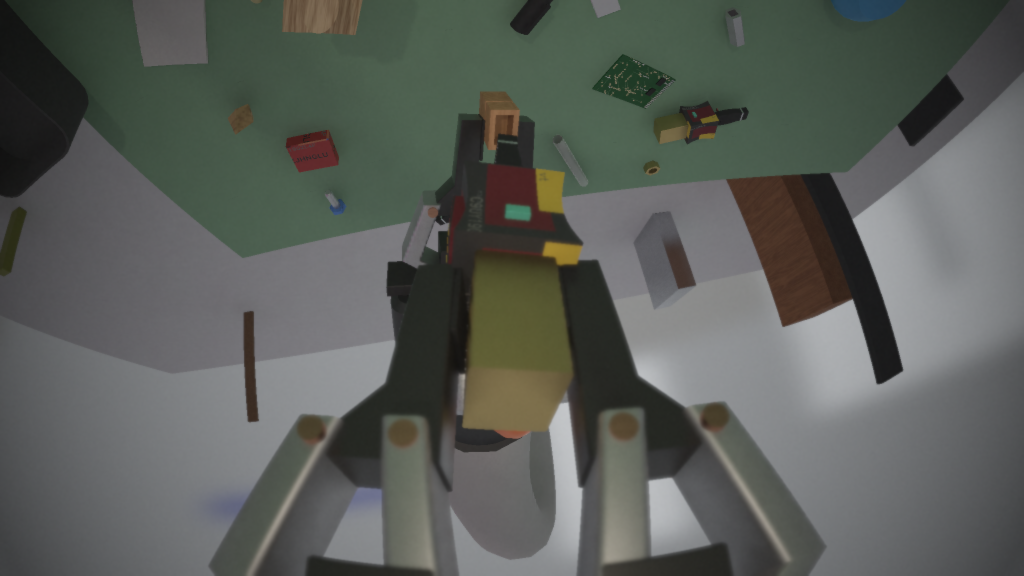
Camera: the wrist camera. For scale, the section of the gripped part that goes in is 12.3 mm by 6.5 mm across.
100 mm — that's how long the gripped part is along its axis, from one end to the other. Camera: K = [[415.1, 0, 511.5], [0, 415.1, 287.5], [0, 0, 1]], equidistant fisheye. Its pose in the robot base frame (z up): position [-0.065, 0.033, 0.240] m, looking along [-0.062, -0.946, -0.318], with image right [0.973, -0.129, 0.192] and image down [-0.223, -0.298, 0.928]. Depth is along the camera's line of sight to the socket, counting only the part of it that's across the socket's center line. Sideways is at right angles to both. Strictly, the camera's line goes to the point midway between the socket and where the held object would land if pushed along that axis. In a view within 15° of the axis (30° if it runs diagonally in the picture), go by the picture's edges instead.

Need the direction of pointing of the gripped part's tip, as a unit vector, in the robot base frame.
[0.09, -0.47, -0.88]
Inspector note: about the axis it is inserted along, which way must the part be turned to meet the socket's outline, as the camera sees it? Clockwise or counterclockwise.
counterclockwise
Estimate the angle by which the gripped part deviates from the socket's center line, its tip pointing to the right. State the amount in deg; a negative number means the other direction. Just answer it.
10
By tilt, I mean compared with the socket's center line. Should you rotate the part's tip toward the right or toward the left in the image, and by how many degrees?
Toward the left, 10°
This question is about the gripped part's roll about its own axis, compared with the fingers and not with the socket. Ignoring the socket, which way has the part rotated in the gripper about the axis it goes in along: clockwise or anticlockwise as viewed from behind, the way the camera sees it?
clockwise
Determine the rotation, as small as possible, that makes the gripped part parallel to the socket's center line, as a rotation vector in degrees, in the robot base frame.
[0, 10, -5]
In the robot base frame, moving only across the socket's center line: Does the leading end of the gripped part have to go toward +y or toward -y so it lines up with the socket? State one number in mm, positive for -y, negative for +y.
0.1
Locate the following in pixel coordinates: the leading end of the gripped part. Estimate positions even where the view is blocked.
[505, 149]
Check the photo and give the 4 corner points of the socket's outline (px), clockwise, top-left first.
[495, 114], [513, 115], [511, 145], [493, 145]
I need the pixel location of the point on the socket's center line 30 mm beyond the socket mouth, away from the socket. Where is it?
[521, 160]
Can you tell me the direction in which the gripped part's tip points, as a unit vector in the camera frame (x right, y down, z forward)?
[-0.03, -0.70, 0.72]
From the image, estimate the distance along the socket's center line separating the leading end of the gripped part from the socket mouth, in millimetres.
17.8 mm
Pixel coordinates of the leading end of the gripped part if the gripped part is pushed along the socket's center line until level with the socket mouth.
[496, 132]
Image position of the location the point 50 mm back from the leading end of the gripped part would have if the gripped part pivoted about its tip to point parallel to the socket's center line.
[543, 224]
